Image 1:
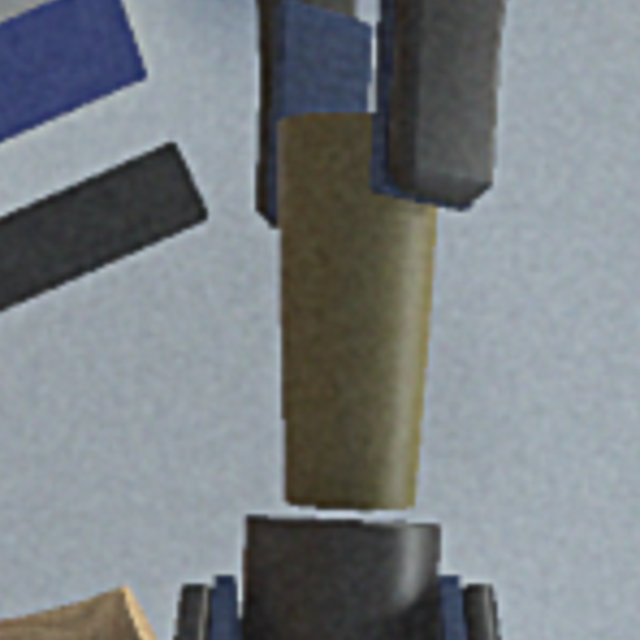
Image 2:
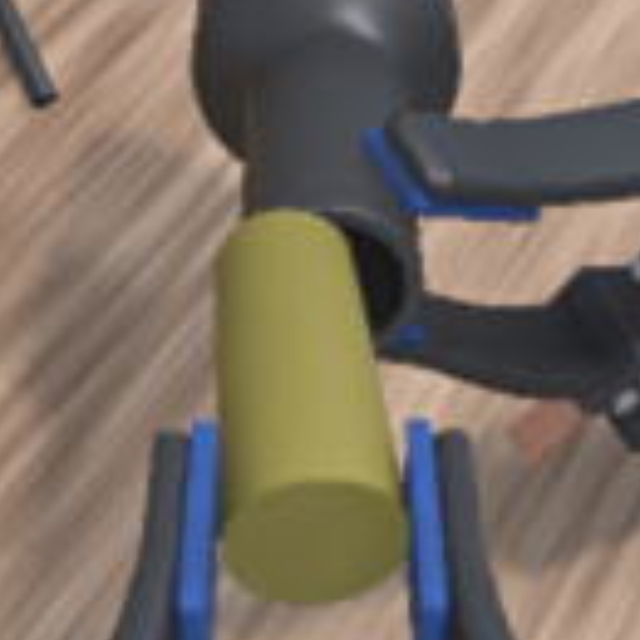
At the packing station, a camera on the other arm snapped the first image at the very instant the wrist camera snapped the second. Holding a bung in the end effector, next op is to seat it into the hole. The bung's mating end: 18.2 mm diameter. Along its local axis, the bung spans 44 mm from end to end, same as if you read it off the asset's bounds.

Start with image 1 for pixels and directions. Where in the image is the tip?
(349, 503)
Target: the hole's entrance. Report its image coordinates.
(343, 519)
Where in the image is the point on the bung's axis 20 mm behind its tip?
(354, 337)
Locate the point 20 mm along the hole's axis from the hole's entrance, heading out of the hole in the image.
(351, 348)
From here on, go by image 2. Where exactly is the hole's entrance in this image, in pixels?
(330, 288)
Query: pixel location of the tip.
(282, 265)
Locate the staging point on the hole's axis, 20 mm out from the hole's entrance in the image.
(332, 390)
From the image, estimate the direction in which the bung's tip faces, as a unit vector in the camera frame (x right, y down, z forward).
[-0.11, -0.71, 0.70]
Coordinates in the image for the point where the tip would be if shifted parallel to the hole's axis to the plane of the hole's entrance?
(282, 255)
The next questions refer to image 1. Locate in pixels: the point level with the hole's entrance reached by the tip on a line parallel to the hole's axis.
(348, 519)
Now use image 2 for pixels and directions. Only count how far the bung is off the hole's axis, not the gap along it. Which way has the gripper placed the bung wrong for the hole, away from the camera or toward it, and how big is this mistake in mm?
Toward the camera, 4.8 mm.
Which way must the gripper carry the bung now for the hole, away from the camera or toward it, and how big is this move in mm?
Away from the camera, 4.8 mm.
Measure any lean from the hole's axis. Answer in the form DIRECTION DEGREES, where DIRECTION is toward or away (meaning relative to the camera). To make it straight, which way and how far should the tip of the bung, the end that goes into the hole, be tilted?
away 5
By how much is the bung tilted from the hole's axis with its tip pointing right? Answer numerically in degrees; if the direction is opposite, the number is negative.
-5
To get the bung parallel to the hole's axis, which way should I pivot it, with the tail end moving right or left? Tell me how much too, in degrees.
Left, 5°
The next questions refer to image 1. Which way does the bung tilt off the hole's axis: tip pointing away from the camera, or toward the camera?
Away
